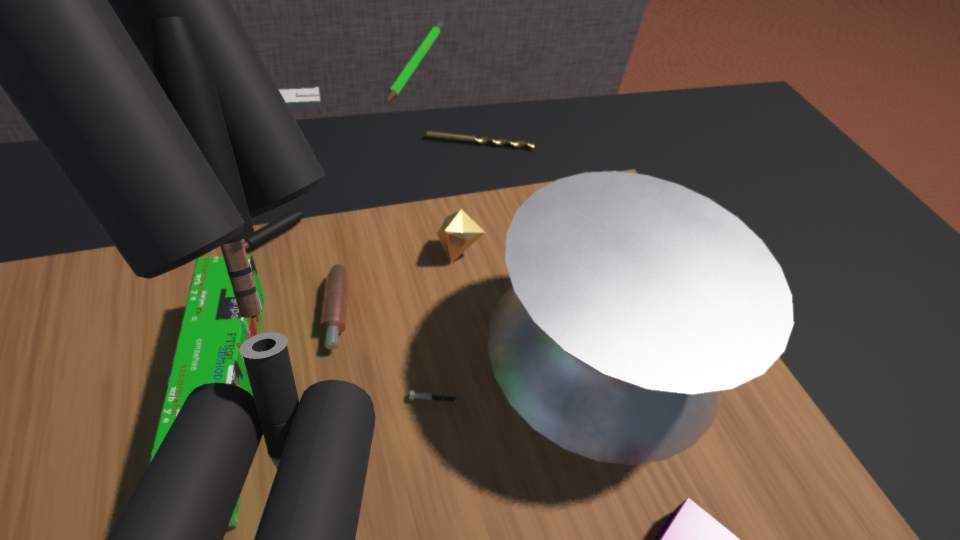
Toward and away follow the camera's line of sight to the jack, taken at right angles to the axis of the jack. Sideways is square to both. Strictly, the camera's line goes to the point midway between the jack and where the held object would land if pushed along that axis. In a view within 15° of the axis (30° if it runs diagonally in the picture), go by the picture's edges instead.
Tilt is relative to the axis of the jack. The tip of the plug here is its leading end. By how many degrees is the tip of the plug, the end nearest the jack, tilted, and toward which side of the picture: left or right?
2° to the right
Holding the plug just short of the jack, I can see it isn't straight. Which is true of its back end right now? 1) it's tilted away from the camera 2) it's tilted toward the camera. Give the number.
1
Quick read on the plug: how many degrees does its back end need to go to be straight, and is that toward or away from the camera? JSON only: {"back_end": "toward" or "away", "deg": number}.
{"back_end": "toward", "deg": 9}
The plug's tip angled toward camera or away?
toward
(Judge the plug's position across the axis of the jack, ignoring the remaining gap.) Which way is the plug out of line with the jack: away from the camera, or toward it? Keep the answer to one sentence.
It is out of line toward the camera.
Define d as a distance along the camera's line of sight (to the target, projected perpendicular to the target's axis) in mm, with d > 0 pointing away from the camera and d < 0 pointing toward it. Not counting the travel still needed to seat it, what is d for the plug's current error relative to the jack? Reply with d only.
-0.9
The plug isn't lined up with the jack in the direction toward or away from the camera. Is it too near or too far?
Too near
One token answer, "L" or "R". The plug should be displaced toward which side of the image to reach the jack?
R
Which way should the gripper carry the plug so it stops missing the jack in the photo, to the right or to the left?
It should carry it to the right.
